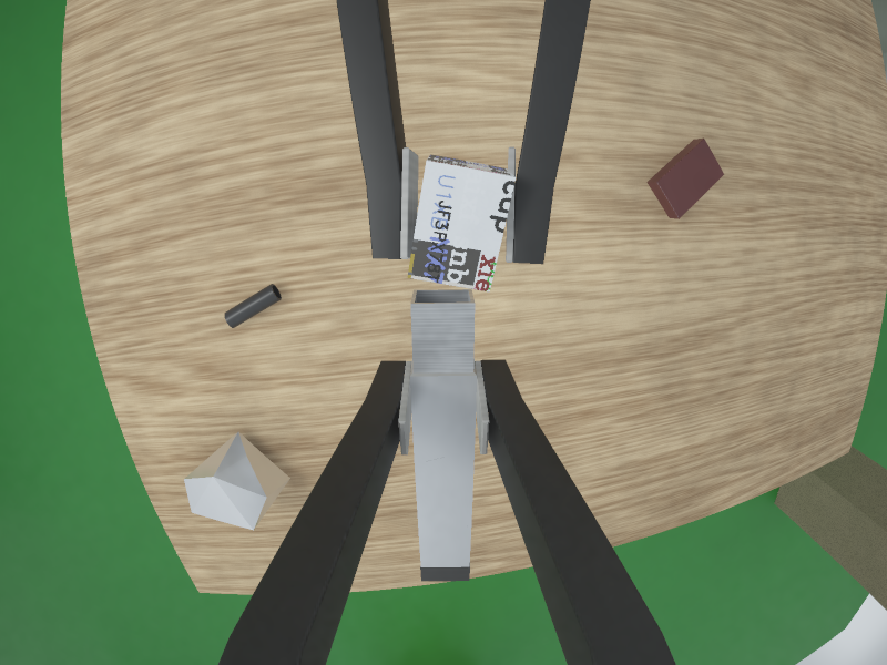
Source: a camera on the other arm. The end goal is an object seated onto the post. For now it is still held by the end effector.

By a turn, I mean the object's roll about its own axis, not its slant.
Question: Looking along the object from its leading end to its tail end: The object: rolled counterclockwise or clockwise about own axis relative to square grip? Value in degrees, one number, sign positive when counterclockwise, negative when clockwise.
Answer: -8
